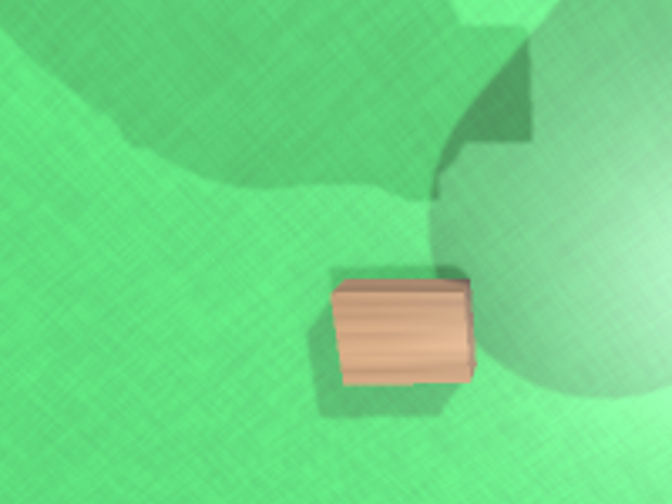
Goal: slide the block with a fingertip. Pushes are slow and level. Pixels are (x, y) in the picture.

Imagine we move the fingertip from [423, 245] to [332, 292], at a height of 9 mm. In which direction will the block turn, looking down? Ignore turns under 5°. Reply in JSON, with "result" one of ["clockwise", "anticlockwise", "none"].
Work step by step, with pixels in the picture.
In the picture, it goes mostly left.
The center of mass is at [407, 331].
The push's line passes above the center of mass.
Pushing left, above the center of mass, turns it counterclockwise.
Answer: {"result": "anticlockwise"}
